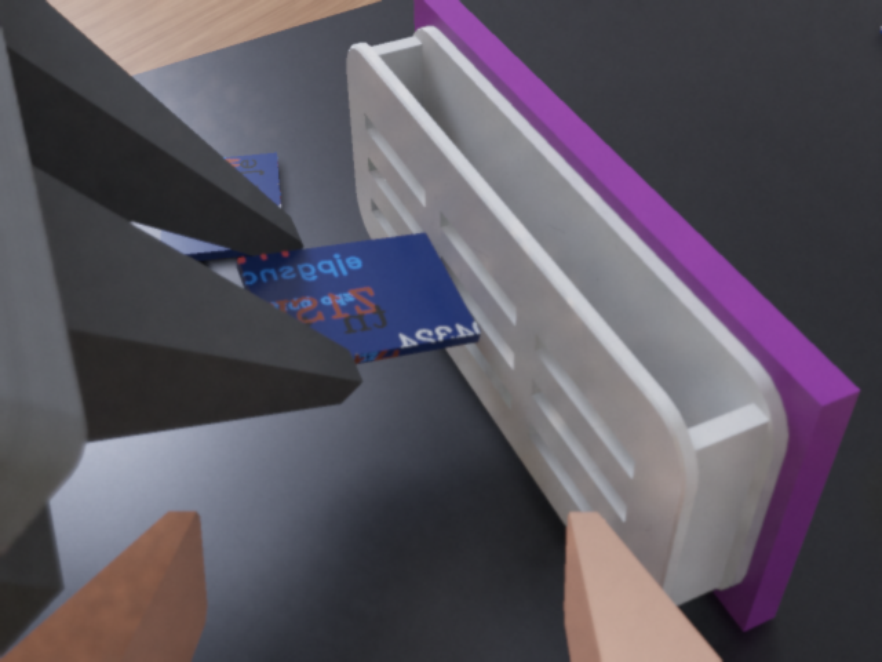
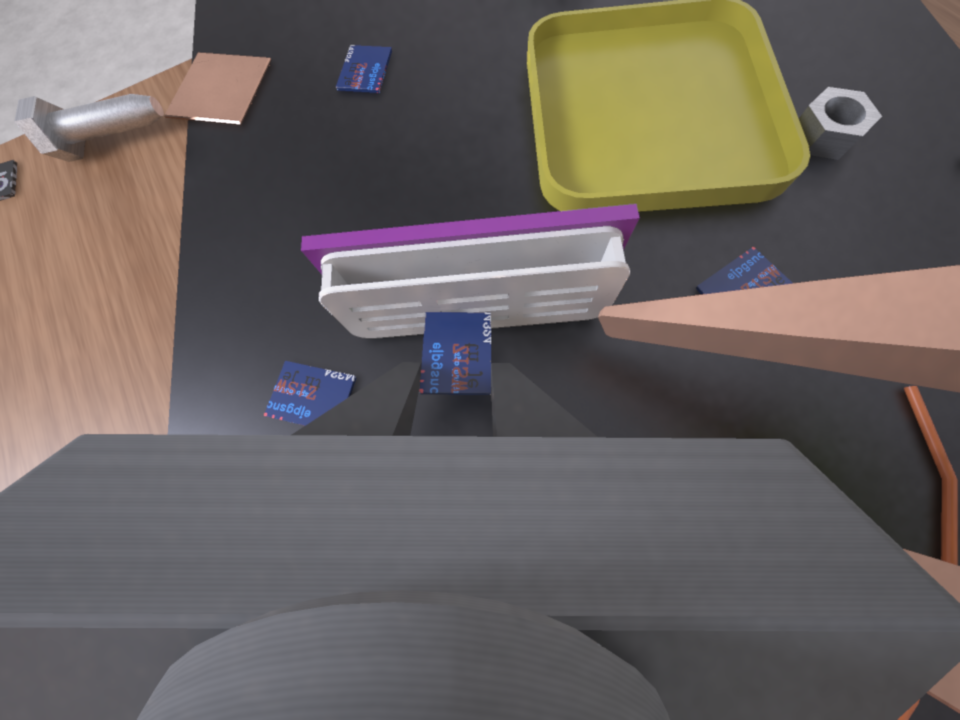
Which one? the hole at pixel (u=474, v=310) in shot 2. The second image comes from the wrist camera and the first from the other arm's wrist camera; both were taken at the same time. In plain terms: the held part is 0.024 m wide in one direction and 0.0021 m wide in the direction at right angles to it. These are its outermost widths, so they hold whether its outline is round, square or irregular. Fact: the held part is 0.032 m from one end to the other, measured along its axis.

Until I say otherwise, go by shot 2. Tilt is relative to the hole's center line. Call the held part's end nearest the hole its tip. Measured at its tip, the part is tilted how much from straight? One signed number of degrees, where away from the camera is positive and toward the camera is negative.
+8°
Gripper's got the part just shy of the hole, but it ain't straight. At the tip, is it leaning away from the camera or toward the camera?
Away
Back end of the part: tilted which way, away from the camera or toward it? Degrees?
Toward the camera, 8°
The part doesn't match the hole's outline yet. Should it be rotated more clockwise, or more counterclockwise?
It should be rotated more counterclockwise.
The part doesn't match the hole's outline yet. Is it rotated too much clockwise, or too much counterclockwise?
It's rotated too much clockwise.
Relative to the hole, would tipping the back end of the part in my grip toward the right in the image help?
Yes
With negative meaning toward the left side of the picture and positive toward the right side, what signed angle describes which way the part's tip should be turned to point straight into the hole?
-4°
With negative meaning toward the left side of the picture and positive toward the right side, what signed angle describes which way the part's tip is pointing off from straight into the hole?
+4°
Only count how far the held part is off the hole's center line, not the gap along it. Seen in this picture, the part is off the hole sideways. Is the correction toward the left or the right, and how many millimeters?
Toward the right, 6.2 mm
